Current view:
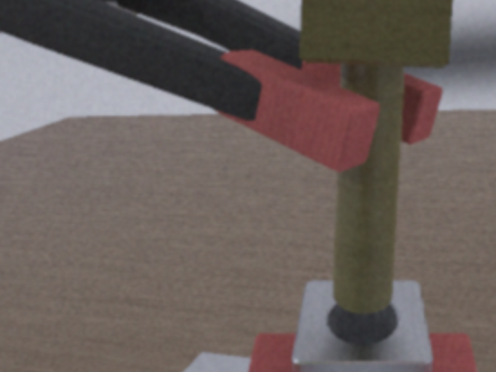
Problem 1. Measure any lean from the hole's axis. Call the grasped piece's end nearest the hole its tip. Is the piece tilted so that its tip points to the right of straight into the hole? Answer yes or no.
no

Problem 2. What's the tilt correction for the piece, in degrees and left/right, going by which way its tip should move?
2.4° right

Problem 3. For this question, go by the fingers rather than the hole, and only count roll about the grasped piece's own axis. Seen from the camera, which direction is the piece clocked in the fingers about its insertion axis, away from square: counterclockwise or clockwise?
counterclockwise

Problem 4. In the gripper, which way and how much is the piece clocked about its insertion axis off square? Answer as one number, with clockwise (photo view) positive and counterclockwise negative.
-31.6°

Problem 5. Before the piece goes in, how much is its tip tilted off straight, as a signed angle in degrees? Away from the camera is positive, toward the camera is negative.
-3.5°
